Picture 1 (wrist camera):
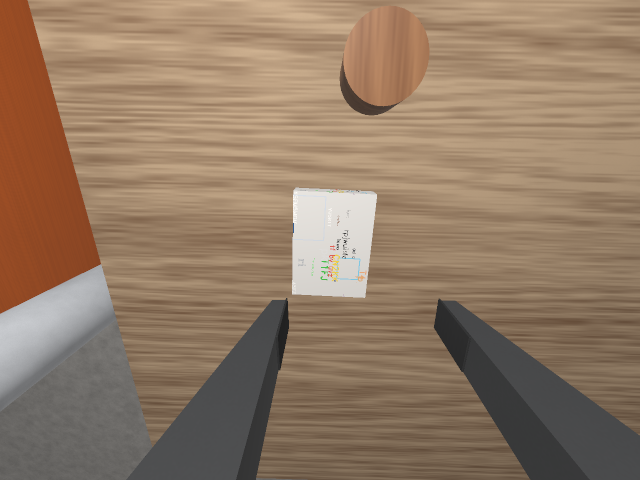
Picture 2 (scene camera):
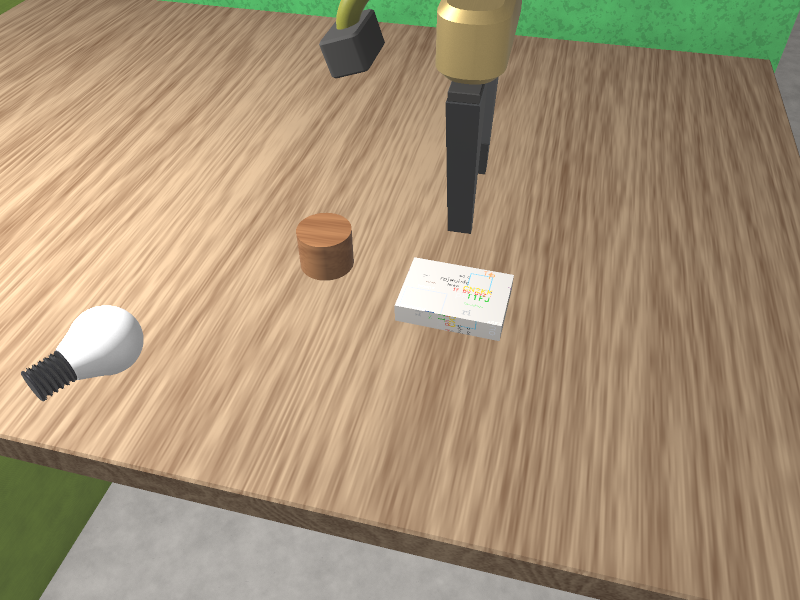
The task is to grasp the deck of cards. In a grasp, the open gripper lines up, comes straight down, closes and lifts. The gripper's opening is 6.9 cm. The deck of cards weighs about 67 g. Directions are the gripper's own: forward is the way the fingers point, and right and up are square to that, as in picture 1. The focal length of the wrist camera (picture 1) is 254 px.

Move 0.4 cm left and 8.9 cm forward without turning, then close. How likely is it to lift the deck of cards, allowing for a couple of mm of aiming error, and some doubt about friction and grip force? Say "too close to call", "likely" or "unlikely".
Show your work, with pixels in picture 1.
Open fingertips: (298, 247) and (384, 247)
Their height above the table: 0.7 cm
Way in: a finger hits the deck of cards at (296, 242).
Answer: unlikely
